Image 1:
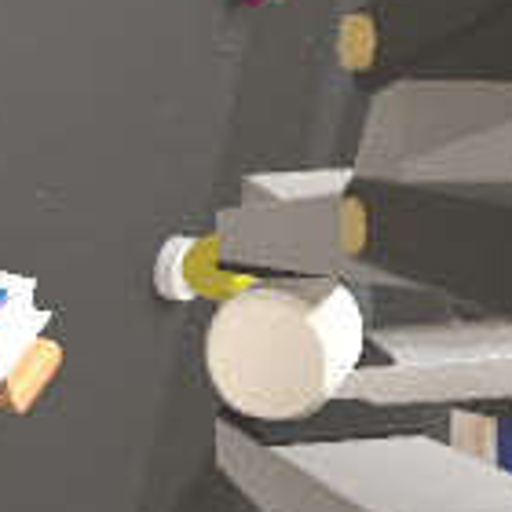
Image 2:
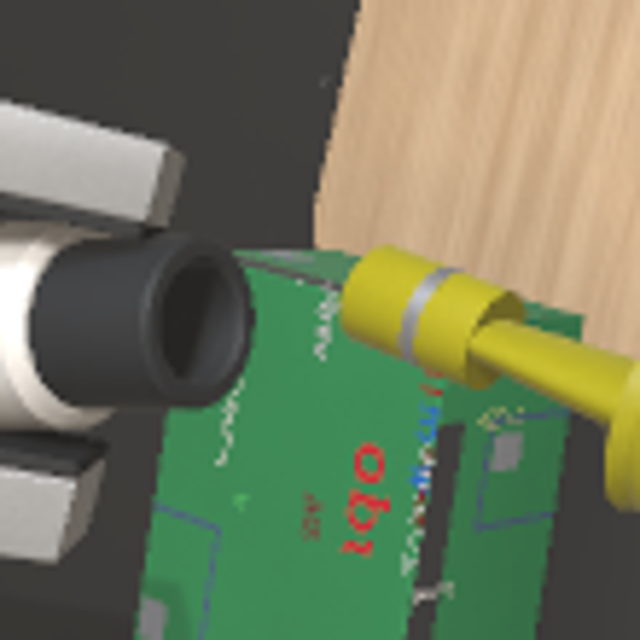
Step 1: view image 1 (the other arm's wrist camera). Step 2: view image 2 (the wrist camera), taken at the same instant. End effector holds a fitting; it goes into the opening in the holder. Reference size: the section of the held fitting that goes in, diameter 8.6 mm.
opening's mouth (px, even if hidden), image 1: [326, 303]
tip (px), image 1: [209, 266]
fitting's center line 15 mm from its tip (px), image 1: [242, 276]
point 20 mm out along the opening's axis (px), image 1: [365, 266]
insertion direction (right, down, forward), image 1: [-0.27, 0.11, -0.96]
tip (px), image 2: [370, 291]
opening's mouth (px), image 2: [203, 322]
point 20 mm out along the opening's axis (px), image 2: [430, 319]
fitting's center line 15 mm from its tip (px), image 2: [519, 350]
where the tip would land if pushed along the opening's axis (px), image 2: [343, 291]
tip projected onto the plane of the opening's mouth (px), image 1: [202, 271]

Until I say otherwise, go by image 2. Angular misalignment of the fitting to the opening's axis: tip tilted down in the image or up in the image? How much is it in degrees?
up, 20 degrees

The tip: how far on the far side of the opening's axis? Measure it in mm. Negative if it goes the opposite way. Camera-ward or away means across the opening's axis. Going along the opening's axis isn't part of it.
18.0

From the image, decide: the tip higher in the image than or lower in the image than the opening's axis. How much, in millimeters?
higher, 2.3 mm

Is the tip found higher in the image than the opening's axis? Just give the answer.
yes
